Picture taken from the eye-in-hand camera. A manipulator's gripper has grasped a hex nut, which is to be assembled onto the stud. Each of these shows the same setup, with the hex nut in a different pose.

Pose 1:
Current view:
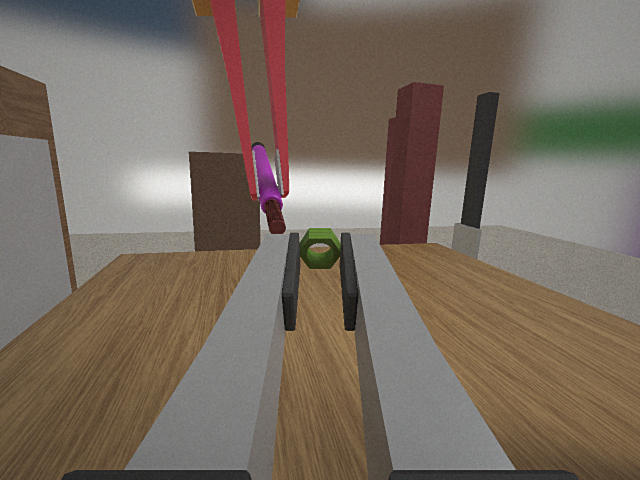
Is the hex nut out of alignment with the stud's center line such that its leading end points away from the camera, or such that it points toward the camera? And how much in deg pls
toward, 3°
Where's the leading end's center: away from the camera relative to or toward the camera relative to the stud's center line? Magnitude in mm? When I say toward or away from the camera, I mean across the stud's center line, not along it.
toward, 4 mm

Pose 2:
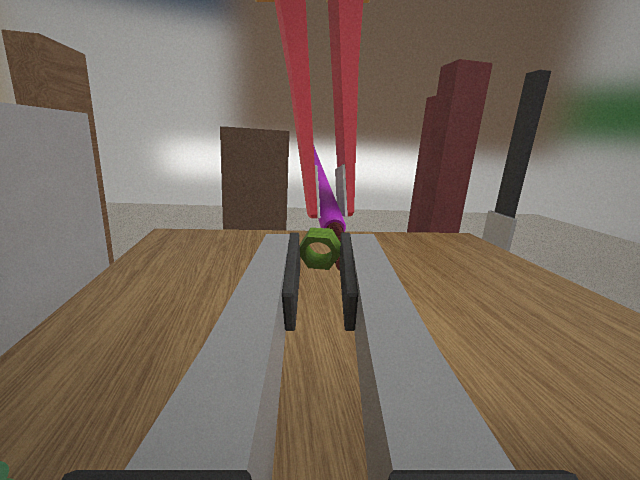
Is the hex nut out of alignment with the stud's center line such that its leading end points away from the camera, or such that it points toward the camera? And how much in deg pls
away, 5°
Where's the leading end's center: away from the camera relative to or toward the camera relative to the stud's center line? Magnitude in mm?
toward, 11 mm

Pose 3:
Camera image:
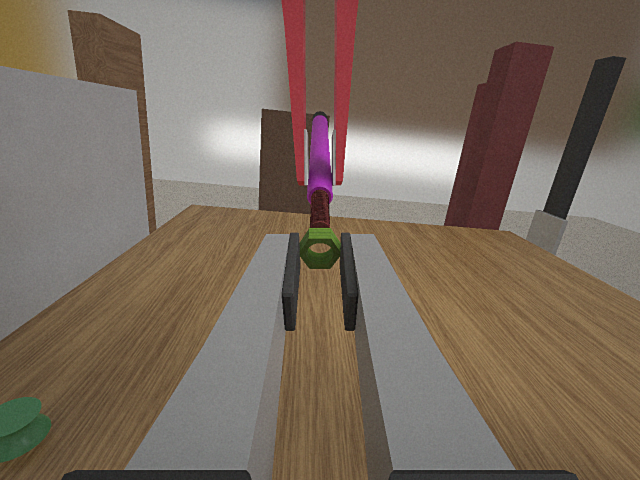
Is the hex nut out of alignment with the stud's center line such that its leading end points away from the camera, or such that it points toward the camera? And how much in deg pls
0°
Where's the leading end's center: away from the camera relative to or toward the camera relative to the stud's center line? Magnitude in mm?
0 mm

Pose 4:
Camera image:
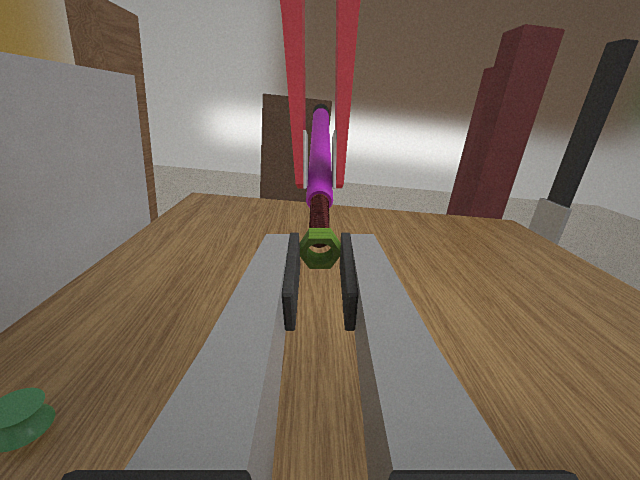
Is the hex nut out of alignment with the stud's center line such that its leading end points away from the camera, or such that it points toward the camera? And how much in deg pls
away, 2°
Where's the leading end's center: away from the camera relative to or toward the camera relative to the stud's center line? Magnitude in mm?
0 mm

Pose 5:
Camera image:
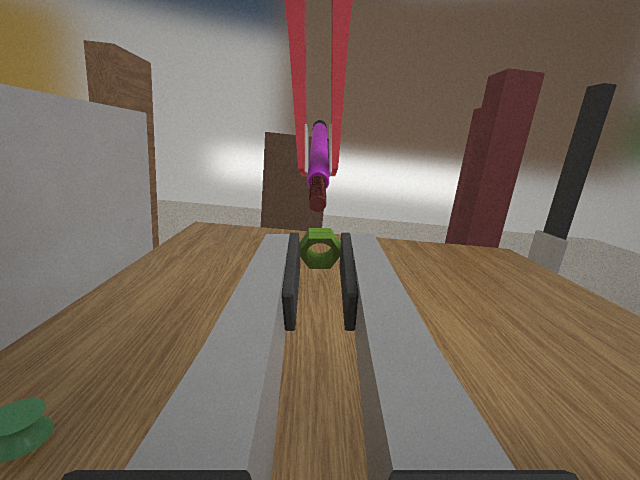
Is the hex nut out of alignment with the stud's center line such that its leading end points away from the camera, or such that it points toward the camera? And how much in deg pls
toward, 4°
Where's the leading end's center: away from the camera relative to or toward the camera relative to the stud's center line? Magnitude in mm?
away, 1 mm

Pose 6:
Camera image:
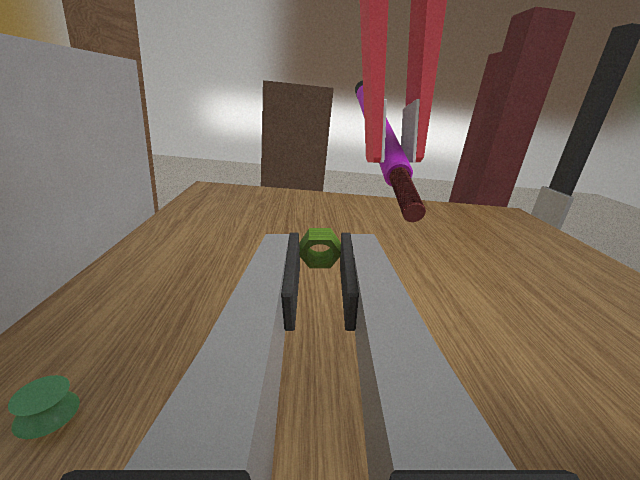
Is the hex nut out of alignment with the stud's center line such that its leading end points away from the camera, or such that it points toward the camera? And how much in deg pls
0°
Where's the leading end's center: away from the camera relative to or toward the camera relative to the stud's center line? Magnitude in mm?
away, 2 mm

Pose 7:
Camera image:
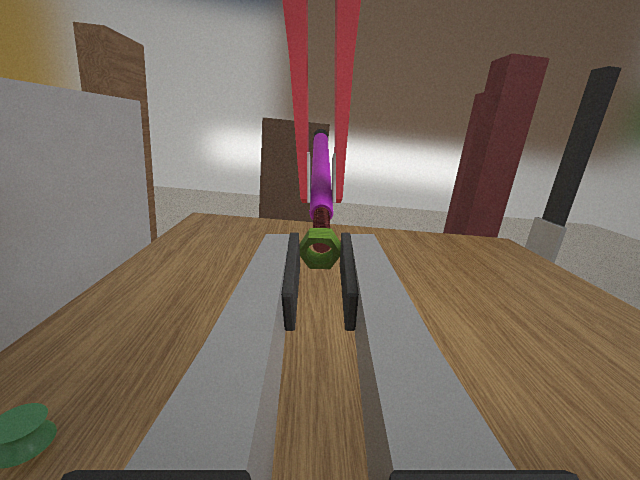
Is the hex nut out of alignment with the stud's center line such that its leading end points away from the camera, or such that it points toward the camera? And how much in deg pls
0°
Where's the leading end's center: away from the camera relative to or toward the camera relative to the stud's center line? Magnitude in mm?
toward, 9 mm

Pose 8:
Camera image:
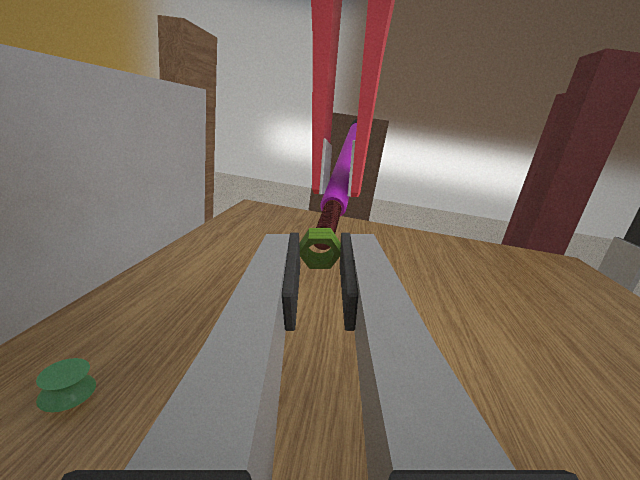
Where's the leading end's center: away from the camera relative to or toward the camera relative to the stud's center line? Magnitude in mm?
toward, 2 mm
